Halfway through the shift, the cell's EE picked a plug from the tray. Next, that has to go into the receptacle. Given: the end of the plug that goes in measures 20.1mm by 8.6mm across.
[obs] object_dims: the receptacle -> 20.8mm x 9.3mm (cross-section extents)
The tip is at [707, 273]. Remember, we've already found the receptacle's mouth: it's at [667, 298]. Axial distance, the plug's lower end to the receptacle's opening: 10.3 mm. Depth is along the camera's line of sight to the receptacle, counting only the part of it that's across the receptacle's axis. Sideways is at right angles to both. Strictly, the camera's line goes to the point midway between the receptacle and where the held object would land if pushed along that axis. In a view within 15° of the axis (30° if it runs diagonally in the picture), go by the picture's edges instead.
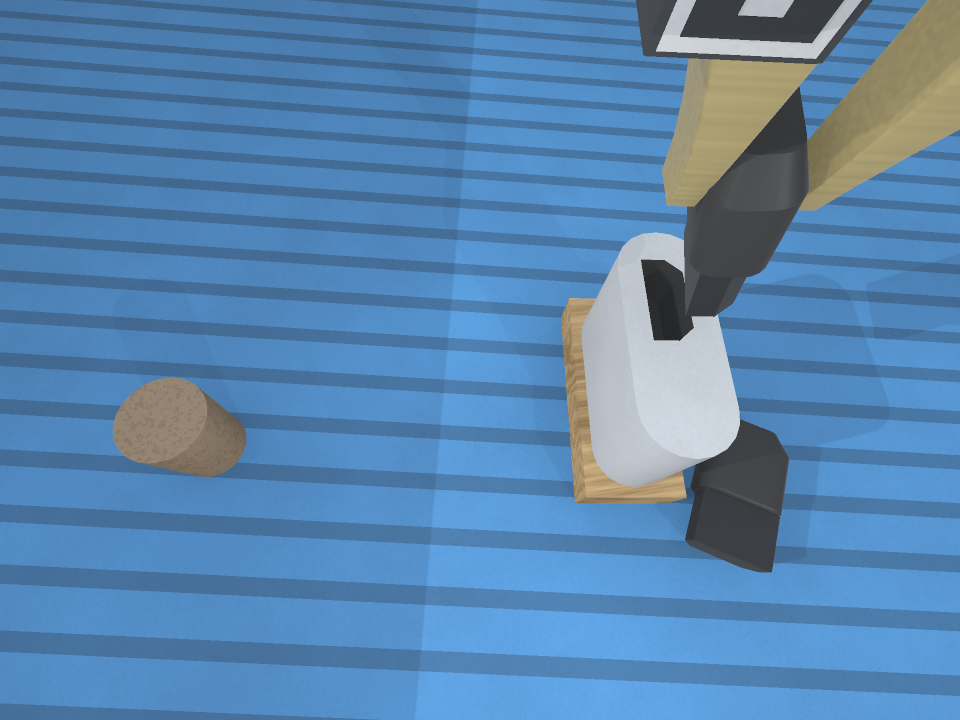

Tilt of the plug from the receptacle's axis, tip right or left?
Right
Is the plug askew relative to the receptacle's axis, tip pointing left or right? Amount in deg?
Right, 12°
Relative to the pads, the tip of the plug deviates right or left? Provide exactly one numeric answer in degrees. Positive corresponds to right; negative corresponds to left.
15
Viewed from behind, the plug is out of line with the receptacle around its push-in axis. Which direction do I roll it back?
Counterclockwise
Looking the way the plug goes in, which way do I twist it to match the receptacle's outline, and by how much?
Counterclockwise, 8°
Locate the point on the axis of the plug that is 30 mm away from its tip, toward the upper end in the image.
[751, 156]
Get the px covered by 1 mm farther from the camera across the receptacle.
3.7
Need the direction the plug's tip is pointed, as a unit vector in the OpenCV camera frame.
[0.21, 0.40, 0.89]
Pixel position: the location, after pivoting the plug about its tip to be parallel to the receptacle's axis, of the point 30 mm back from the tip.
[808, 153]
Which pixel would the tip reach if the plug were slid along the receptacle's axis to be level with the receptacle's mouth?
[684, 300]
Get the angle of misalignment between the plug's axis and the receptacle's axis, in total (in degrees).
15°
